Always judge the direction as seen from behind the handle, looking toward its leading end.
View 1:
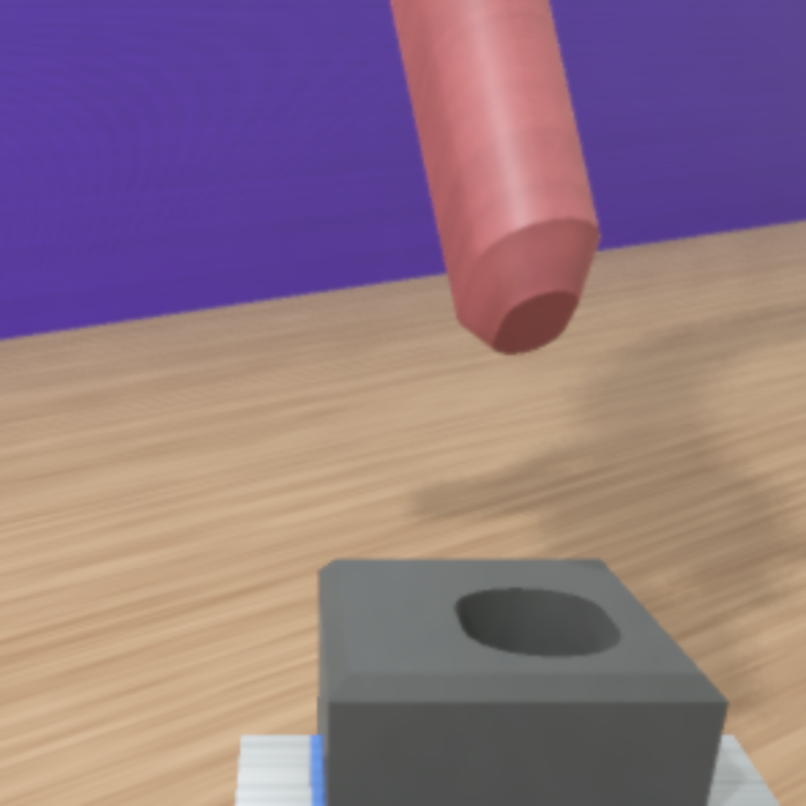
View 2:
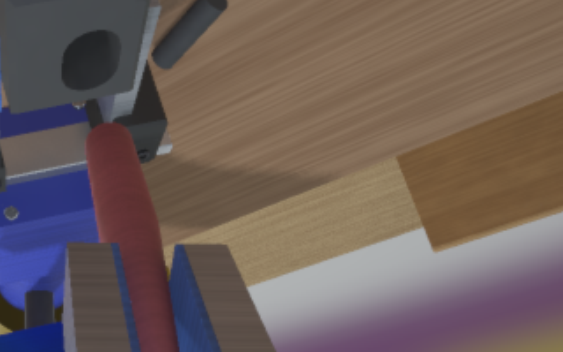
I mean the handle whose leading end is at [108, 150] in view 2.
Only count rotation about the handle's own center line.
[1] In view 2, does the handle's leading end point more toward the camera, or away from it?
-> Away
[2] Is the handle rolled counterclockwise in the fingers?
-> Yes
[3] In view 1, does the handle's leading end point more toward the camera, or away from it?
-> Toward
